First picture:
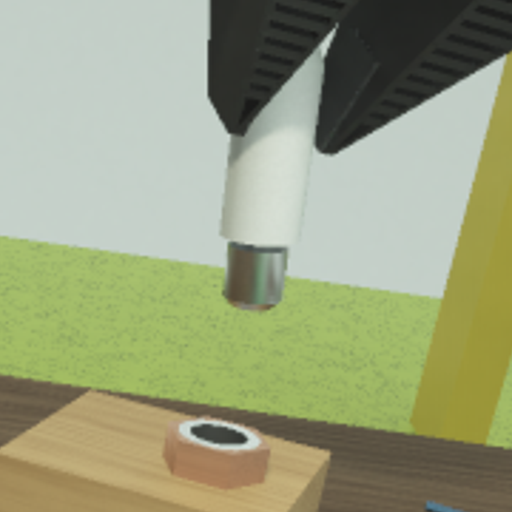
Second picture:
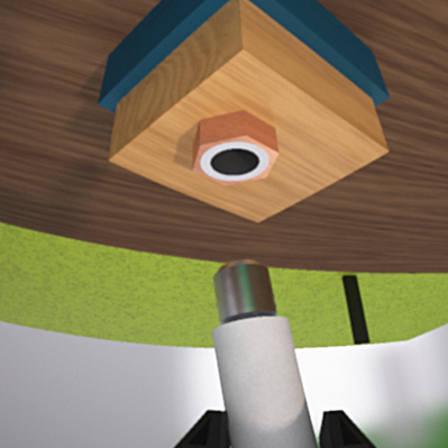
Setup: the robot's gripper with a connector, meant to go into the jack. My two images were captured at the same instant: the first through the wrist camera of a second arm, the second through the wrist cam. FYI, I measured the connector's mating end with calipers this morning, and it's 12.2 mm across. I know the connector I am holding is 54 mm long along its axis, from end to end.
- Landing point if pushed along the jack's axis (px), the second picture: (232, 160)
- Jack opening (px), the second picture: (234, 162)
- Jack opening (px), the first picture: (219, 434)
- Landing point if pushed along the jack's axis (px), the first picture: (224, 436)

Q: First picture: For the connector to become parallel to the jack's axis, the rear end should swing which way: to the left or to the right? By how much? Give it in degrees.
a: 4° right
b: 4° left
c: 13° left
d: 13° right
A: a

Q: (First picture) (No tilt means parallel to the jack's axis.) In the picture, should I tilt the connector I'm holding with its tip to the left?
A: Yes
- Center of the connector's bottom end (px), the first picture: (251, 305)

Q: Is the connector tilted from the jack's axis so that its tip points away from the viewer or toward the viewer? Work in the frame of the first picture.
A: Away

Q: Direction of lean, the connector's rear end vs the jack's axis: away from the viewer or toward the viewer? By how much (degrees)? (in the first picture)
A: 3° toward

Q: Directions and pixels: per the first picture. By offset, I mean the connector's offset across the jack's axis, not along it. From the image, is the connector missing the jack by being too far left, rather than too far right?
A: No

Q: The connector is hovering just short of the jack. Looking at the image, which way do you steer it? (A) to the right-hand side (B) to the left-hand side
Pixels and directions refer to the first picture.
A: B
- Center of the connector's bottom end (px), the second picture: (239, 267)
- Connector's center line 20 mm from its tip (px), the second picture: (255, 354)
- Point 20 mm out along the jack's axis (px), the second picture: (239, 233)

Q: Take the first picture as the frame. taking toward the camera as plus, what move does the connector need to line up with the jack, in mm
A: -1 mm

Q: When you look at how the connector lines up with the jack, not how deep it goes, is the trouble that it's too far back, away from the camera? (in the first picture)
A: No
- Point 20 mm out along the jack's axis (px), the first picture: (237, 344)
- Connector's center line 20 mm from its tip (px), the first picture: (263, 206)

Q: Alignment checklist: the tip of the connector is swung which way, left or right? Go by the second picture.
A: left

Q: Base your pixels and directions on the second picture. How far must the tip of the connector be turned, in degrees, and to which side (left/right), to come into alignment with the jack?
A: 5 degrees, right
